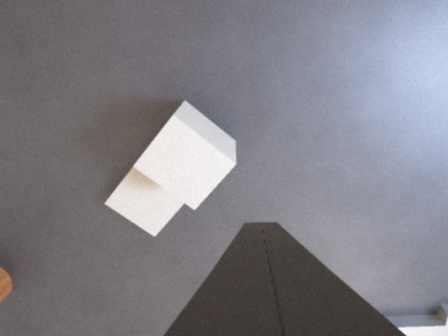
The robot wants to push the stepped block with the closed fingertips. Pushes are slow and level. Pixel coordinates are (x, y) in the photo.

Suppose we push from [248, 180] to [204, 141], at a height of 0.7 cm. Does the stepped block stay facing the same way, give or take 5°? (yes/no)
no
